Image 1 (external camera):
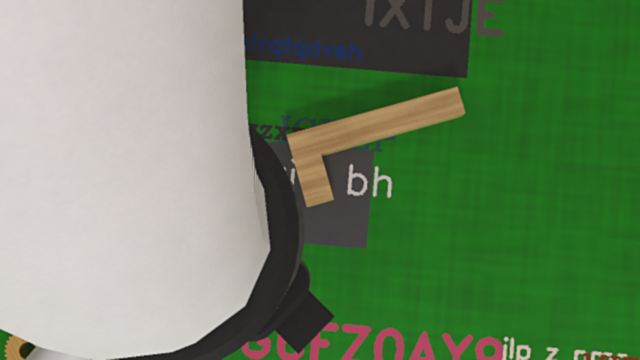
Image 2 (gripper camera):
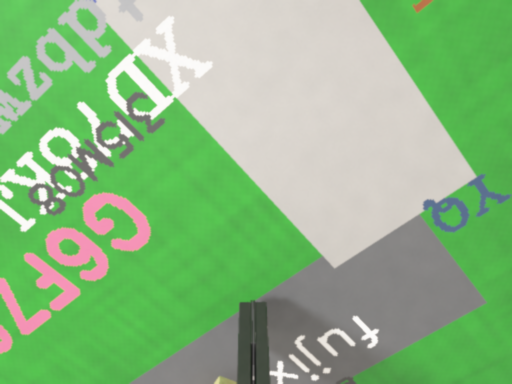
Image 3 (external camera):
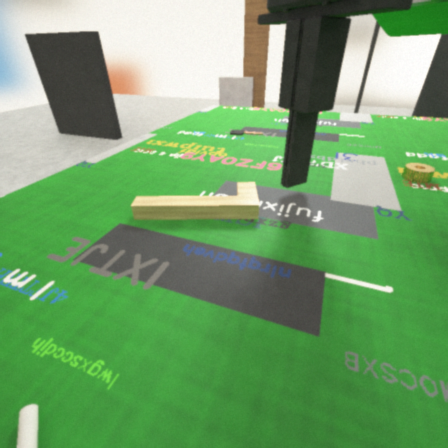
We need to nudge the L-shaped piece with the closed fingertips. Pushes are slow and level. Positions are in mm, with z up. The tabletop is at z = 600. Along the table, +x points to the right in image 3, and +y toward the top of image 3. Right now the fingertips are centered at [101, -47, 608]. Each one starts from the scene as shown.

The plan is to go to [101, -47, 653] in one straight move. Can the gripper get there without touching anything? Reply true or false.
true

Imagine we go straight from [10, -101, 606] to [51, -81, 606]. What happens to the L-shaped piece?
It slides, and turns counterclockwise by about 15° (seen from above).

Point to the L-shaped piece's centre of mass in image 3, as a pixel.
[207, 204]

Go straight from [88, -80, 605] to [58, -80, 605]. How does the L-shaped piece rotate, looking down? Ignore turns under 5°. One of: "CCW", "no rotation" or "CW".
no rotation

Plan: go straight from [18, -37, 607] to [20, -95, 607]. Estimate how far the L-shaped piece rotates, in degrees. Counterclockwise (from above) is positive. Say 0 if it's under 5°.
30
